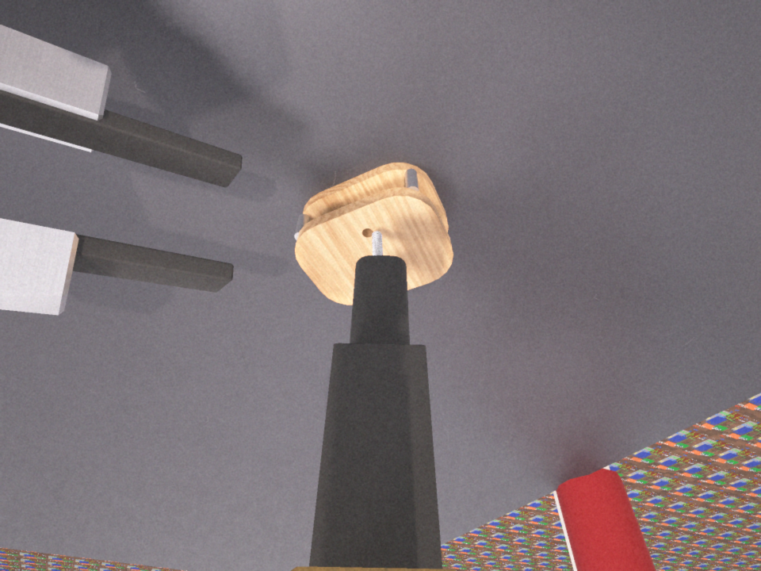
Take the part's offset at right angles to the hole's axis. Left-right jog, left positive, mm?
3.6 mm
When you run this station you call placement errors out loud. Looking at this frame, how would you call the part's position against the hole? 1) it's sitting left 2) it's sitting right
2
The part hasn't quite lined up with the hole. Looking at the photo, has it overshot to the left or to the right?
It has overshot to the right.
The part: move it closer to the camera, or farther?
Farther
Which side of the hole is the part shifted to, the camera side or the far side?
The camera side, 1.5 mm.
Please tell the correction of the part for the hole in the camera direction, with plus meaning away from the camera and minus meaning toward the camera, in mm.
+1.5 mm
